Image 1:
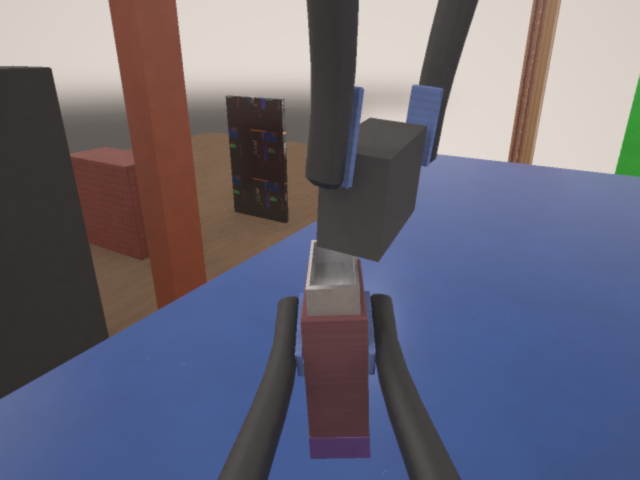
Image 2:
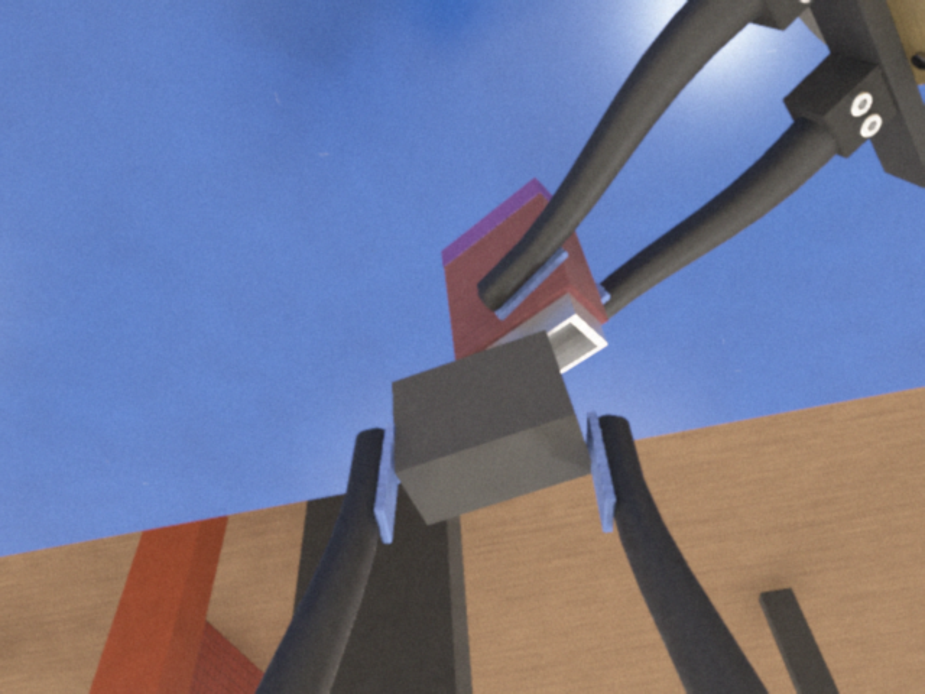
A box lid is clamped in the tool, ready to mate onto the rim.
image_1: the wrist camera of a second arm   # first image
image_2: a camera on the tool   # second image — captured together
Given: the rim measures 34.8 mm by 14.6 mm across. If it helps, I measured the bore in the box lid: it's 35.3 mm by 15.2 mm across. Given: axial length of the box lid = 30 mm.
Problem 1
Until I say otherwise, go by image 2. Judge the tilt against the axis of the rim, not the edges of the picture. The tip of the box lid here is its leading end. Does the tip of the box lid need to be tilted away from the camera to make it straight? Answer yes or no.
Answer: no

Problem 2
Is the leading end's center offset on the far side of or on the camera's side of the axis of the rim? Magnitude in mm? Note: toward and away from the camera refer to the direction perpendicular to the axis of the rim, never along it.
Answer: Camera's side, 4.8 mm

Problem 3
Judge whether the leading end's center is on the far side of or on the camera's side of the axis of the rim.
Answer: Camera's side

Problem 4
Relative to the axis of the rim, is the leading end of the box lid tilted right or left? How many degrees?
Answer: Left, 2°

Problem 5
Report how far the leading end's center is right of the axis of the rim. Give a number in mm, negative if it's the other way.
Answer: -15.0

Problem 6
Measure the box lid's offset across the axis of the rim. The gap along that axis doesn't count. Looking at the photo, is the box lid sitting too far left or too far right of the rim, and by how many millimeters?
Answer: Too far left, 15.0 mm

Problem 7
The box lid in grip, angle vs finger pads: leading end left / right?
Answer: Left

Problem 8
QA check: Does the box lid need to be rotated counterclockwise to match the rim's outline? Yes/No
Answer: Yes

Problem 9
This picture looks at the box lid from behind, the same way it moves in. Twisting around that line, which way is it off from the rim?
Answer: Clockwise.

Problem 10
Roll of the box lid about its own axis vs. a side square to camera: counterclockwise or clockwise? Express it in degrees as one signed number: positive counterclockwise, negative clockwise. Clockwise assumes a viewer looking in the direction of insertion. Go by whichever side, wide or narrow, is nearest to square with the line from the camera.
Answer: 10

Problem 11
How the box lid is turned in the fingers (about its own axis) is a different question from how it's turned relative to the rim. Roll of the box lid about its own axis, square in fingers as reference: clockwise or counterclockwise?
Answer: Counterclockwise
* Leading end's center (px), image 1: (369, 227)
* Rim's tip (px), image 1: (332, 261)
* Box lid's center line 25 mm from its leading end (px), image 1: (377, 150)
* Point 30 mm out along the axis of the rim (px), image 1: (328, 163)
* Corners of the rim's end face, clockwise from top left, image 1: (311, 239), (354, 238), (359, 287), (305, 289)
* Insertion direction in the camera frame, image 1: [0.05, 0.92, 0.38]
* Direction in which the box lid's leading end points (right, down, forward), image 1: [-0.04, 0.88, 0.47]
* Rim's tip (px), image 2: (536, 365)
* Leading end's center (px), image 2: (479, 383)
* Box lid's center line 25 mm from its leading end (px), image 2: (494, 456)
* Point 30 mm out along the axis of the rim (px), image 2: (559, 460)
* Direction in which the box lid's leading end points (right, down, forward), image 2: [-0.11, -0.60, 0.79]
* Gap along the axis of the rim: 6.5 mm
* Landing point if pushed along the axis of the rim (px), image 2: (477, 364)
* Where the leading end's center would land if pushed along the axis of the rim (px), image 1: (369, 246)

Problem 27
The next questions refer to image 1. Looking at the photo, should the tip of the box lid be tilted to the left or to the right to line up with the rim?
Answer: To the right.

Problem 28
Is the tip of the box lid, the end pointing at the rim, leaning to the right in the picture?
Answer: No
